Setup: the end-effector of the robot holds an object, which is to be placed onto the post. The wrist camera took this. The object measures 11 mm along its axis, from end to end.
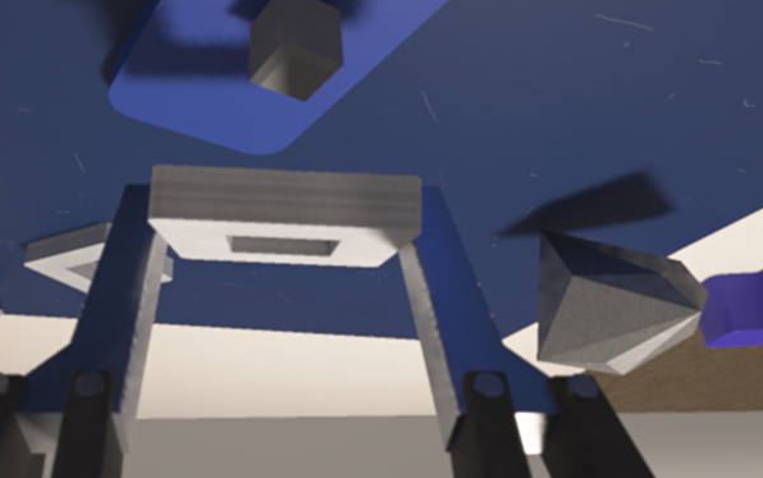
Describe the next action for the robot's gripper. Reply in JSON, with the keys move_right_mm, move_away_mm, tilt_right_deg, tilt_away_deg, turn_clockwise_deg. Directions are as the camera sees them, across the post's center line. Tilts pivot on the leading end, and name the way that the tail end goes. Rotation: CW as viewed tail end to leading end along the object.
{"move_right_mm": 3.6, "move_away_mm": -5.6, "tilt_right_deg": 4, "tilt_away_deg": -15, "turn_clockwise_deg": 30}
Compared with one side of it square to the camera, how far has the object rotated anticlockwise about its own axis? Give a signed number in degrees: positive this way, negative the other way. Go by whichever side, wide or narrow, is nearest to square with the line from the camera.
-1
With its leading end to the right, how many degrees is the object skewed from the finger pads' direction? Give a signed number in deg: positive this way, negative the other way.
2
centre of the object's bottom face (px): (283, 200)
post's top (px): (296, 79)
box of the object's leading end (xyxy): [150, 163, 424, 227]
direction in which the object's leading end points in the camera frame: [0.04, -0.98, 0.21]
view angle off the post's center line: 51°
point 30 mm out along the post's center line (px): (299, 185)
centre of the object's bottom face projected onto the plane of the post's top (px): (281, 94)
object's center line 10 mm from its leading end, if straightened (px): (284, 239)
